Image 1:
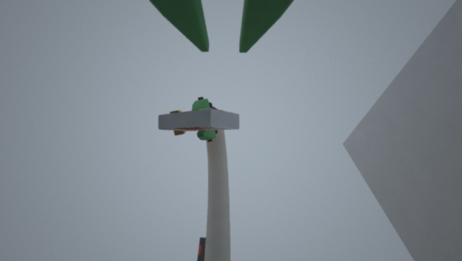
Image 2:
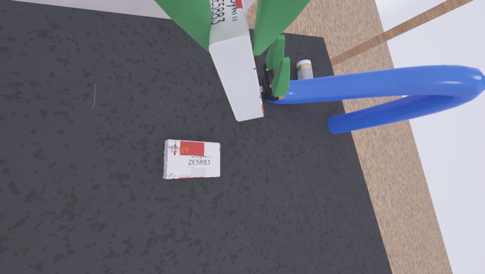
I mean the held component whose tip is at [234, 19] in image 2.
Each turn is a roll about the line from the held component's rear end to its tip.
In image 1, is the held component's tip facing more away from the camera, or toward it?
toward
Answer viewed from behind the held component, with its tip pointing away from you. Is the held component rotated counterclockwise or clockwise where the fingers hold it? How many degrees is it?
counterclockwise, 14 deg
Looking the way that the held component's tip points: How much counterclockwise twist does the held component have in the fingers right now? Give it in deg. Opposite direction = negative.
14
